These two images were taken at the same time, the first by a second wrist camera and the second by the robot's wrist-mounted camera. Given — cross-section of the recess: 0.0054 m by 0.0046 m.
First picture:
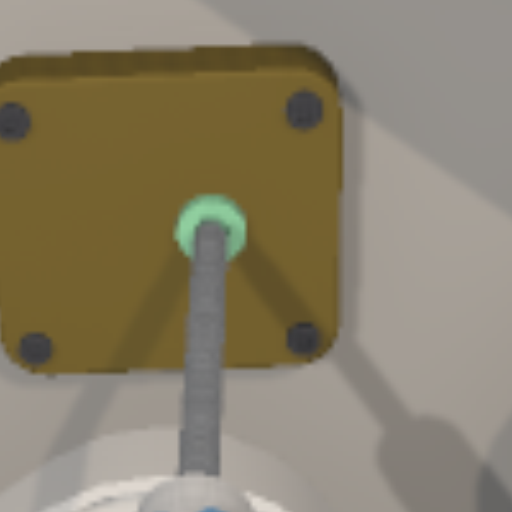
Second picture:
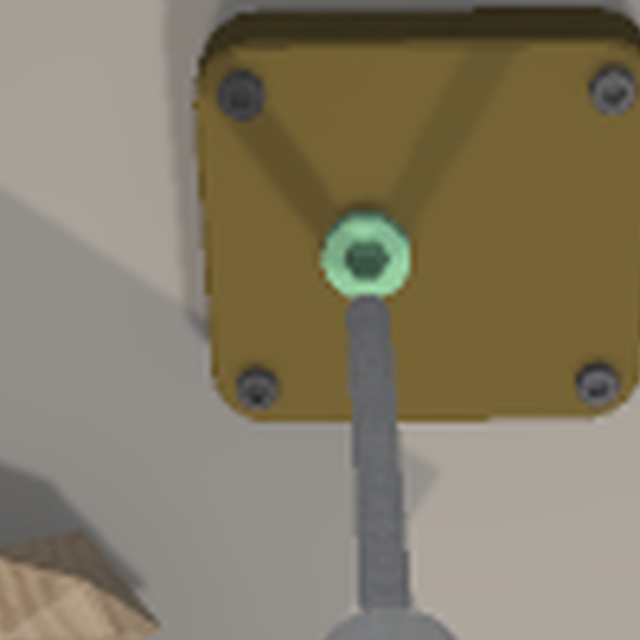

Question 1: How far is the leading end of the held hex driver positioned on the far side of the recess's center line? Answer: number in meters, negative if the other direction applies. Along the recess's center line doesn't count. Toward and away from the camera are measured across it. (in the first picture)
-0.003
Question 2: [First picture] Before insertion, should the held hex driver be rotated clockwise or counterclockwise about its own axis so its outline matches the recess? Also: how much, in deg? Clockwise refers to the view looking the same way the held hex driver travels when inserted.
Unclear from this view: somewhere between 30 degrees clockwise and 9 degrees counterclockwise. A closer look or another angle would help.
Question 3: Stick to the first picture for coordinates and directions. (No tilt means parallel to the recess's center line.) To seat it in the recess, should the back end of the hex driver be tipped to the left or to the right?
right
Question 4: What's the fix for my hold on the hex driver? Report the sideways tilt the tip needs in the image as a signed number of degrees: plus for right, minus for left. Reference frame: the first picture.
-2°
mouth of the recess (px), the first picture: (211, 233)
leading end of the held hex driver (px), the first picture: (210, 235)
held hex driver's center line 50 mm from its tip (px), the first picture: (200, 430)
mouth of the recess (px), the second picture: (366, 260)
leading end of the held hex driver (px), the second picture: (367, 310)
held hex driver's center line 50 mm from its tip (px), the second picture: (382, 551)
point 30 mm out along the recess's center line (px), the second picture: (365, 389)
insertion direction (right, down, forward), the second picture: [0.00, -0.63, 0.78]
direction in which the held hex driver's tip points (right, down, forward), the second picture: [-0.03, -0.62, 0.78]
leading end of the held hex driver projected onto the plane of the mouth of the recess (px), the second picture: (367, 283)
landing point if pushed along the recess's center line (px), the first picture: (210, 214)
